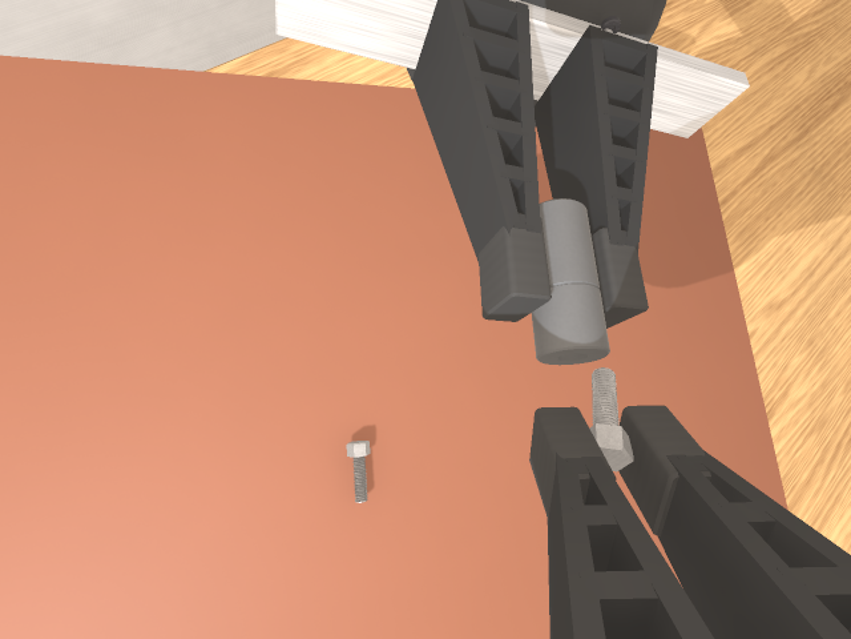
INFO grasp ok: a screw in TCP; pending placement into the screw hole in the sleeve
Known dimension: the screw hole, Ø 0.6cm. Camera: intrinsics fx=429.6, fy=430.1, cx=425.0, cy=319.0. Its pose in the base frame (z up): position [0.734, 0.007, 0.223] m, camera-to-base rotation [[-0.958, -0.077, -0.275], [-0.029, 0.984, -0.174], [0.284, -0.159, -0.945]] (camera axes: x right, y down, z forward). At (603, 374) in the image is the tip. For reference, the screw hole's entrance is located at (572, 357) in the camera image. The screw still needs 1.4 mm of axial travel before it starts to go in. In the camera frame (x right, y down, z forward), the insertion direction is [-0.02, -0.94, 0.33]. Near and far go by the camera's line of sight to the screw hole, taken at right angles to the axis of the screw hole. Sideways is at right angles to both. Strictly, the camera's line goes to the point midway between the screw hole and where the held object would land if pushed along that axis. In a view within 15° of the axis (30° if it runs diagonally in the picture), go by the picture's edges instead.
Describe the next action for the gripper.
Swing the screw's tail end 5 degrees to the right and 34 degrees further from the camera, pivoting on its tip. Shift the screw 5.6 mm to the left and 13.9 mm nearer to the camera. Then slide it straight in.

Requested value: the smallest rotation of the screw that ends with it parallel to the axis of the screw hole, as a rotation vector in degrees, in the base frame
[-23, -4, 25]

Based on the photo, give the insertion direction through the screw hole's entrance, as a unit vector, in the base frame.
[0.00, -0.99, -0.17]

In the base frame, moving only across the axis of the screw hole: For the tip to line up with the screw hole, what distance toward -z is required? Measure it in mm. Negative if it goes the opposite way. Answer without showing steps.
-7.4

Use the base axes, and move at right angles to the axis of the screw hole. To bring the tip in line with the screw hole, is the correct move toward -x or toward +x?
+x

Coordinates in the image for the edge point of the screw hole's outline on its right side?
(588, 355)

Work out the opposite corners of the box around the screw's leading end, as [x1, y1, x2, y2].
[591, 367, 615, 382]

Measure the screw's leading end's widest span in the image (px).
23

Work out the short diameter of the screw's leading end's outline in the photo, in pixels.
15

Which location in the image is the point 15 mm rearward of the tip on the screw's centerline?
(606, 429)

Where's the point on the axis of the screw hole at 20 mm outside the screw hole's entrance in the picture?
(586, 462)

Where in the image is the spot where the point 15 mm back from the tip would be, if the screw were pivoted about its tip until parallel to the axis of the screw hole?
(614, 444)

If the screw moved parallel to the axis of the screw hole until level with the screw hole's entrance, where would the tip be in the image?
(602, 368)
